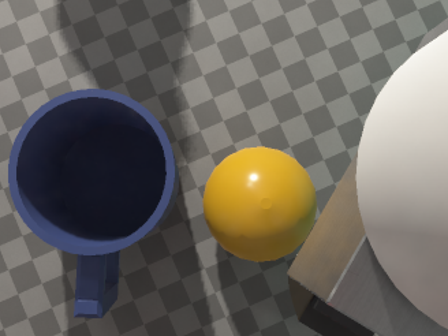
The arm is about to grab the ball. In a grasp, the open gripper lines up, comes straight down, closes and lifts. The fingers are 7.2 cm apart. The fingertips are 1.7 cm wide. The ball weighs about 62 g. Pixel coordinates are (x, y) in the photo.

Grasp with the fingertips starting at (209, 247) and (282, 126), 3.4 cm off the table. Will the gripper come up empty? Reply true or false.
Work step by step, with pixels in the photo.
Way in: clear.
The fingers overlap it by 2.4 cm from their tips.
Width at the pads: 5.6 cm
Once gripped, the pads press on it about 10° from head-on.
Weight: about 62 g
Center of mass: (259, 203), 1.1 cm horizontally from the middle of where it's gripped
The pads can hold that.
Answer: false
